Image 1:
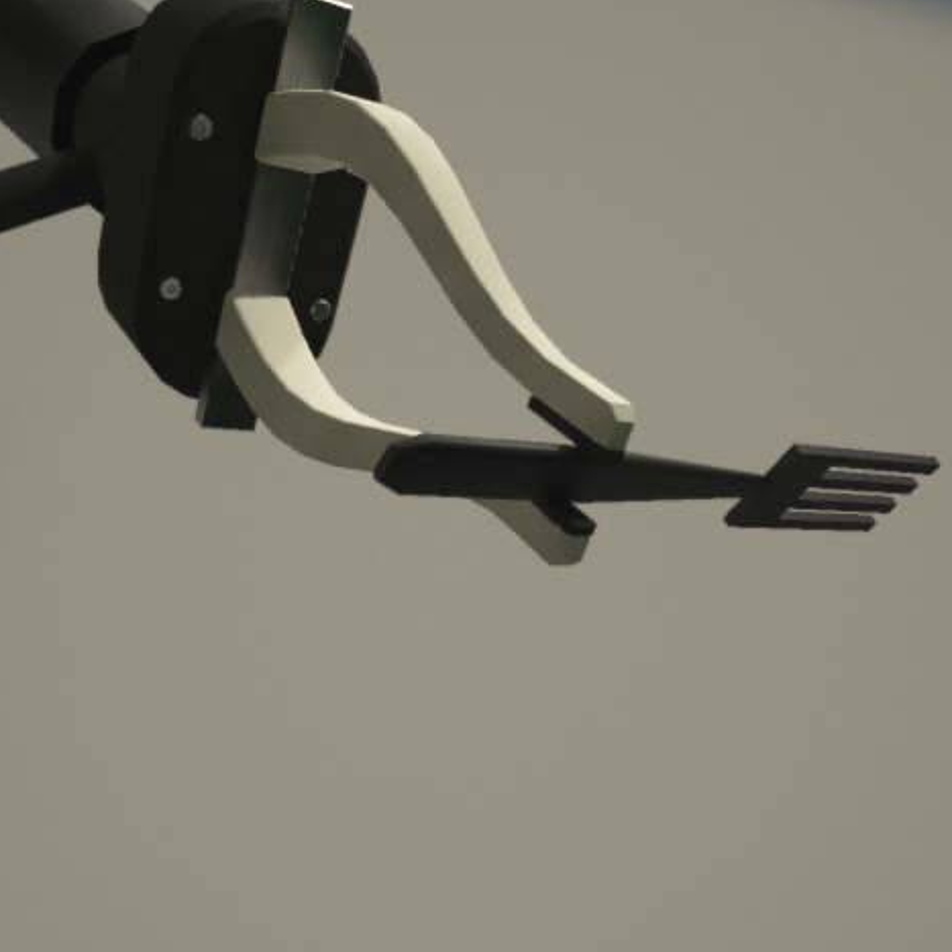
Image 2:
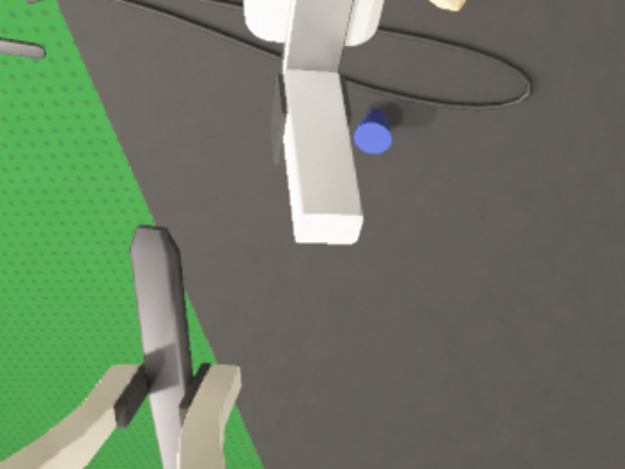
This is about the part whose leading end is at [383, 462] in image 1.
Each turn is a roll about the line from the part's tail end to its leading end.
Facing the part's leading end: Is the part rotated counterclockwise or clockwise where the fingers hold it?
clockwise
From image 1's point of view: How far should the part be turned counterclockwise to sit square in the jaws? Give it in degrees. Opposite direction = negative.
22
